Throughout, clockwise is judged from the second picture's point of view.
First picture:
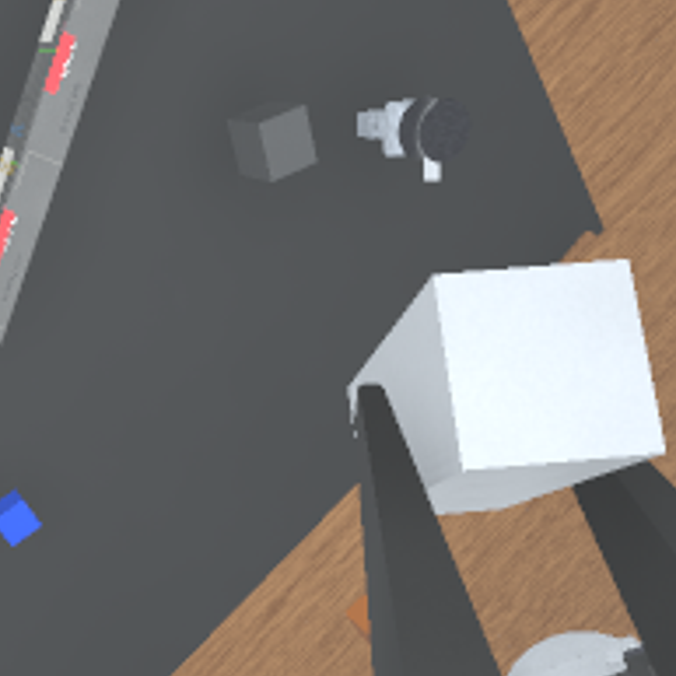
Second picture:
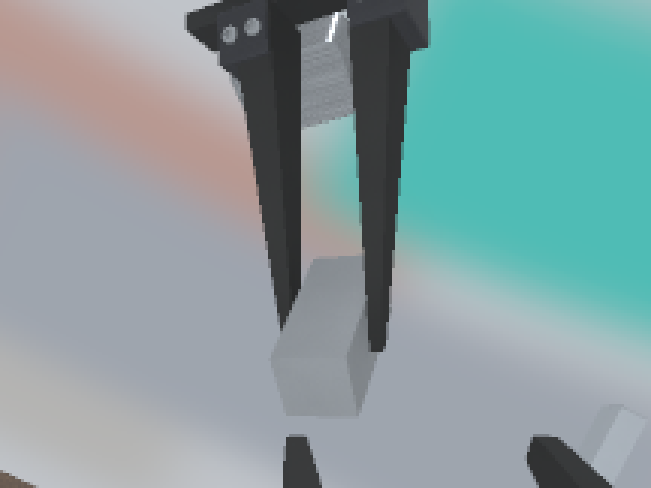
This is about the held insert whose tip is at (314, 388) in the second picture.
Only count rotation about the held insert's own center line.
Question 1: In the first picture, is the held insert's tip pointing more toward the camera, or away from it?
away
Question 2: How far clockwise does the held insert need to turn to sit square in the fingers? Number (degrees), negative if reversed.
-5
